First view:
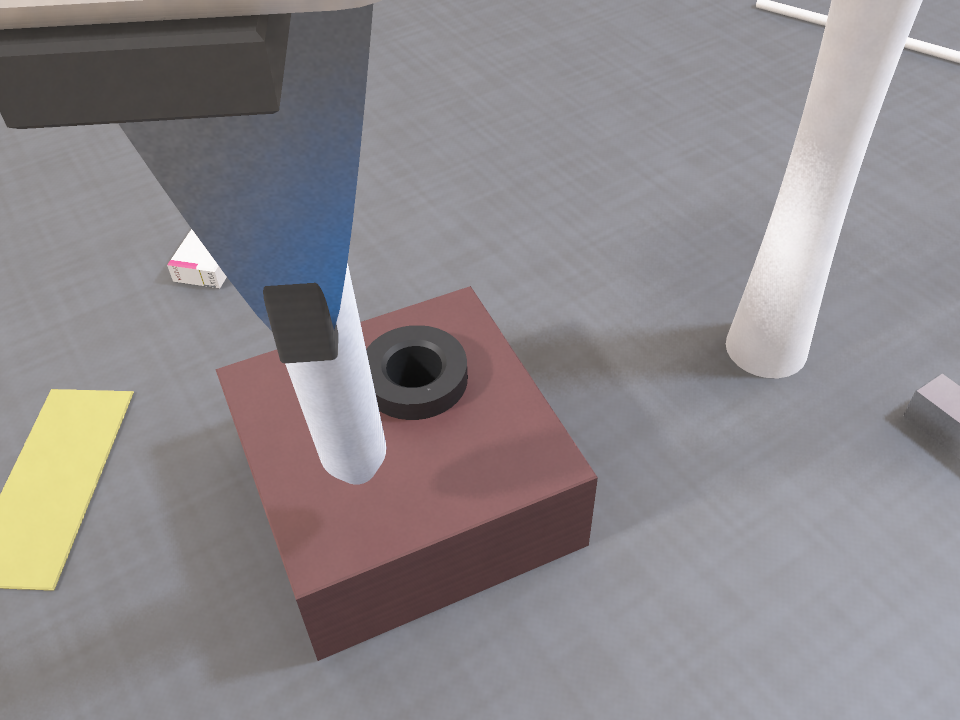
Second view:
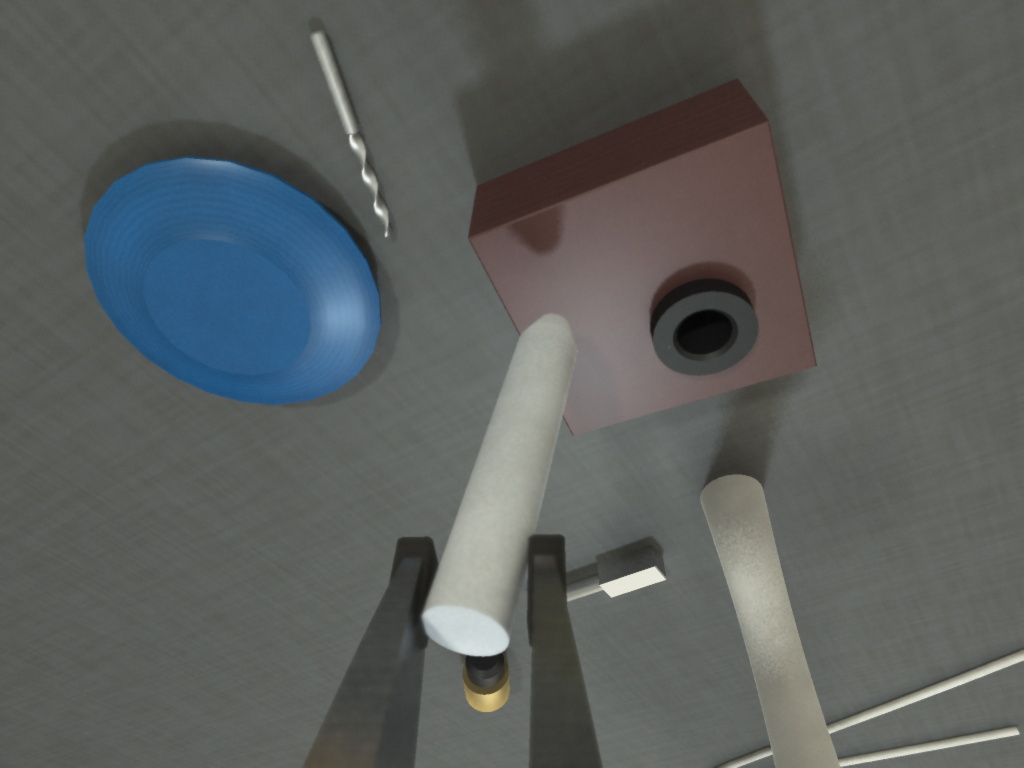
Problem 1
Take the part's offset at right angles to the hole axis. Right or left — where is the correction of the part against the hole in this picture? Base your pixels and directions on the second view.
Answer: Right
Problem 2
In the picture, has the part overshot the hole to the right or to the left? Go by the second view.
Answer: It has overshot to the left.
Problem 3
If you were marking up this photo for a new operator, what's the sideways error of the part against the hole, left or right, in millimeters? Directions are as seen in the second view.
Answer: Left, 35.4 mm
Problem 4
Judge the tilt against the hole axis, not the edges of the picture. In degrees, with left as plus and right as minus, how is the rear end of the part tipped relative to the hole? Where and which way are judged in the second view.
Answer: +10°
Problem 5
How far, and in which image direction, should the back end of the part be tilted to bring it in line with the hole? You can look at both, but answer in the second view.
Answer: 10° to the right
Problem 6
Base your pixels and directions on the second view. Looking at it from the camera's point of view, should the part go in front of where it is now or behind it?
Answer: behind
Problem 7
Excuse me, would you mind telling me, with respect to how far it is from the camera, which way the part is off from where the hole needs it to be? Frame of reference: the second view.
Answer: Too near the camera
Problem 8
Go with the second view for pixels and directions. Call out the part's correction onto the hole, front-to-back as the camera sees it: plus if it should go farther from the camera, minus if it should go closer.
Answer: +19.0 mm
